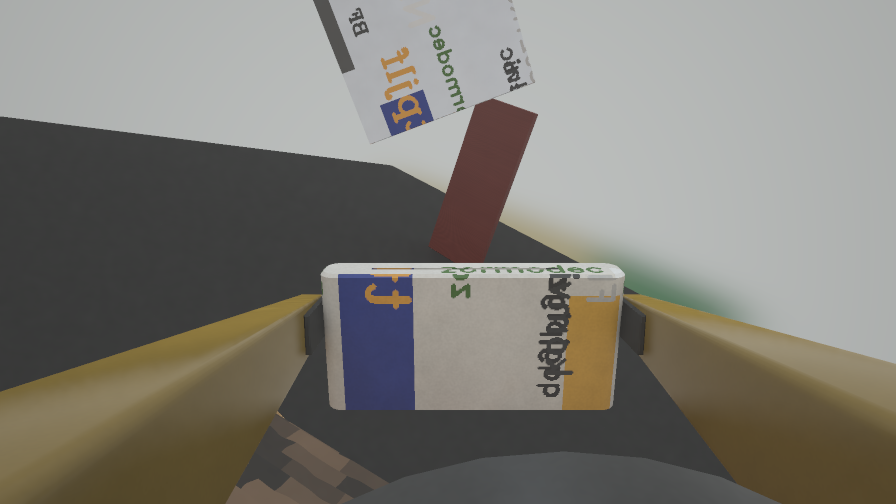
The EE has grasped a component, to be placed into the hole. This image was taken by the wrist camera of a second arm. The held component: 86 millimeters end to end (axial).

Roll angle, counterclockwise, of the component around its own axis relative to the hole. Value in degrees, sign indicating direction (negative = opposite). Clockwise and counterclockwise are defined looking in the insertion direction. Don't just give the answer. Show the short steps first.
Across its tip, its midline runs from (374, 142) to (530, 84)
Matched to the hole, that would run from (375, 141) to (534, 83)
So it's rolled about 9° counterclockwise
=> 9

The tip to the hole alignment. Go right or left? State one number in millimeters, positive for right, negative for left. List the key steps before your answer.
Tip at (453, 113), hole at (465, 268)
Gap along the axis ≈ 43.7 mm
Pushed straight in, it lands at (452, 251)
Its miss has a component of 12.1 px left
Scale that way ≈ 3.23 px/mm
Offset = 12.1 / 3.23 = 3.7 mm
=> 3.7

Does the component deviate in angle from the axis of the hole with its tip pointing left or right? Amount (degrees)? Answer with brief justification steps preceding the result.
Tip at (453, 113)
30 mm back along its center line: (418, 11)
If it were straight, that would be at (453, 5)
The difference has a component of 34.6 px left
At about 3.47 px/mm, that's 34.6 / 3.47 = 10.0 mm
Its back end leans asin(10.0 / 30) = 19° that way, so its tip points right
=> right, 19 degrees

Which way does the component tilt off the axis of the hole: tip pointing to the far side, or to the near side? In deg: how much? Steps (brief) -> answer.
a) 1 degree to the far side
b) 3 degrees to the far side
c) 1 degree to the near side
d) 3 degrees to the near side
If it were straight, the component would be seen about 90° from end-on
It's seen about 87° from end-on
Its back end leans 90 - 87 = 3° to the near side, so its tip points to the far side
=> b

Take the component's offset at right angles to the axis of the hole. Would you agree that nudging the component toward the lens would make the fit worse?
No

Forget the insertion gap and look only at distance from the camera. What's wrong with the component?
Too far from the camera.

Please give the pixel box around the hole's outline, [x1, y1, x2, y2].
[374, 267, 555, 269]

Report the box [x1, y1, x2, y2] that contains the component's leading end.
[374, 84, 531, 143]

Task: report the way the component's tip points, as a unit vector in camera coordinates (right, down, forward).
[0.33, 0.90, 0.30]
